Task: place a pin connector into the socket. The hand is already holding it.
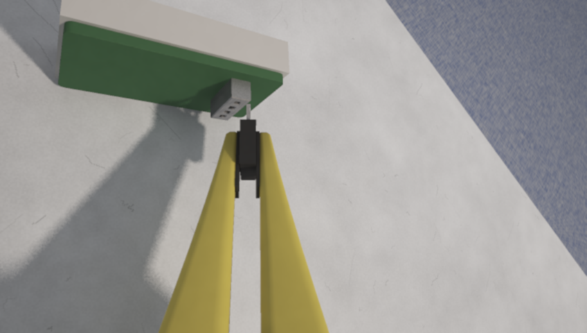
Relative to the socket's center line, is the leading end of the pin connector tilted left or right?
right

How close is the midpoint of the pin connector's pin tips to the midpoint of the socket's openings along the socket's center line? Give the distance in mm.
4 mm

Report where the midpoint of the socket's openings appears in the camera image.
(229, 110)

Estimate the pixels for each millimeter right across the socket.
2.4

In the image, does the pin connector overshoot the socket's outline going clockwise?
No.

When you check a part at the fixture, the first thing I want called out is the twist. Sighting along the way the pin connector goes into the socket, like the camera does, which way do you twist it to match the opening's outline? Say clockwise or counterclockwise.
clockwise

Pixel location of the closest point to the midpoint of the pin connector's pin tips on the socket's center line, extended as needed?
(229, 118)

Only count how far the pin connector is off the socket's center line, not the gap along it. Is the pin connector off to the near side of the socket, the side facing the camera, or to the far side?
near

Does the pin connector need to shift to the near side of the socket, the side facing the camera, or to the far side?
far

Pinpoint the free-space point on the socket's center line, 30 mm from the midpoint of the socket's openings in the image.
(230, 180)

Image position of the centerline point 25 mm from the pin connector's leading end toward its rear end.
(247, 172)

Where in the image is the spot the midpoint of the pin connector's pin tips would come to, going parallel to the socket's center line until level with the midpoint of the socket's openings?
(248, 105)

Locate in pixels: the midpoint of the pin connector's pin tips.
(248, 113)

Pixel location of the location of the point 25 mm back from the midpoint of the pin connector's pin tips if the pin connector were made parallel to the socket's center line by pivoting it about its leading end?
(249, 173)

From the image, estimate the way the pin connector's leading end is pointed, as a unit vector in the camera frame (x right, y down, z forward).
[-0.02, -0.95, 0.31]

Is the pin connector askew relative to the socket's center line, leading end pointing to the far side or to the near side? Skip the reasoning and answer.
far side

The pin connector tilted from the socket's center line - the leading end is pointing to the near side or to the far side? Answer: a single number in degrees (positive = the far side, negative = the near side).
+3
